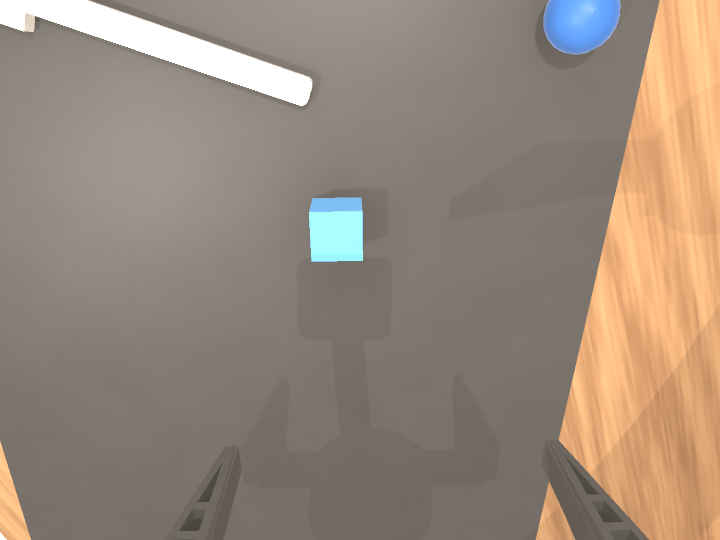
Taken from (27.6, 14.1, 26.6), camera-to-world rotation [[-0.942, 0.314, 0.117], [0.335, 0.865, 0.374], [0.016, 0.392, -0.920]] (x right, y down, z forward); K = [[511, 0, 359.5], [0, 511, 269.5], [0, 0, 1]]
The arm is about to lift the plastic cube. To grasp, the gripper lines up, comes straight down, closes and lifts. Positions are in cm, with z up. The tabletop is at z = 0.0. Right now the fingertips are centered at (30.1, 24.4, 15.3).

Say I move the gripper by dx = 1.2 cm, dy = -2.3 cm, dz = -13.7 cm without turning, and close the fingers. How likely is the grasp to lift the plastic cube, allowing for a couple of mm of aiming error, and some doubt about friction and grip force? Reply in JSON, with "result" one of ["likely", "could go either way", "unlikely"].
{"result": "likely"}

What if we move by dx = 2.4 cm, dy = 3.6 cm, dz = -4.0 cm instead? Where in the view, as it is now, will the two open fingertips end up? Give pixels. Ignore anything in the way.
(244, 465) and (466, 461)

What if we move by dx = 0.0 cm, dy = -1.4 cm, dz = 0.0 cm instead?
(217, 419) and (532, 413)
